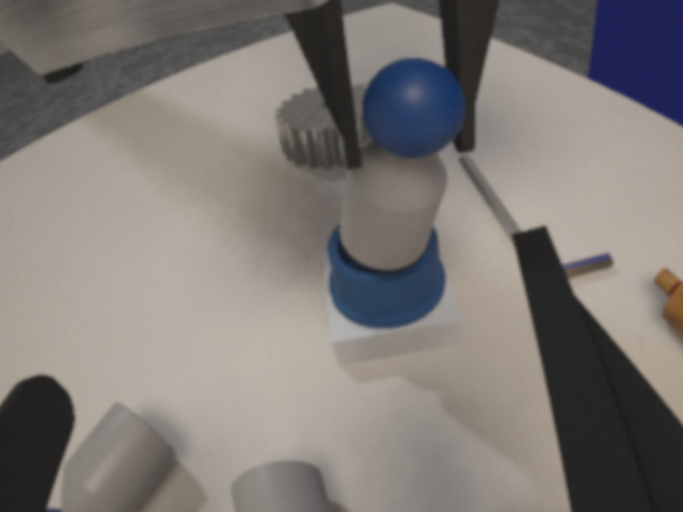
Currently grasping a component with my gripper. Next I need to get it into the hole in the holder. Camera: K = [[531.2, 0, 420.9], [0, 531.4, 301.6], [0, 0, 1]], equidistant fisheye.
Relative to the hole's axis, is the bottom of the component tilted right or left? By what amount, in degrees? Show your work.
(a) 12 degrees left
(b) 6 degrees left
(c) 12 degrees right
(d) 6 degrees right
Bottom at [383, 233]
50 mm back along its center line: [420, 81]
If it were straight, that would be at [364, 54]
The difference has a component of 50.2 px right
At about 5.01 px/mm, that's 50.2 / 5.01 = 10.0 mm
Its tail end leans asin(10.0 / 50) = 12° that way, so its bottom points left
So: a

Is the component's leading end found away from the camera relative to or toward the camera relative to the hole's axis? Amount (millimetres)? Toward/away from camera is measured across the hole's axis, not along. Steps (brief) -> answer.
Bottom at [383, 233], hole at [382, 241]
Gap along the axis ≈ 10.6 mm
Pushed straight in, it lands at [387, 262]
Its miss has a component of 21.1 px toward the camera
Scale that way ≈ 2.39 px/mm
Offset = 21.1 / 2.39 = 8.8 mm
So: Toward, 8.8 mm

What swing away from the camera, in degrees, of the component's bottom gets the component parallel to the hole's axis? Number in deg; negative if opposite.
-13
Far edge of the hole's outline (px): [379, 213]
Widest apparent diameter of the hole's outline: 92 px
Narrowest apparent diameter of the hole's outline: 61 px
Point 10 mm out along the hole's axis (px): [379, 214]
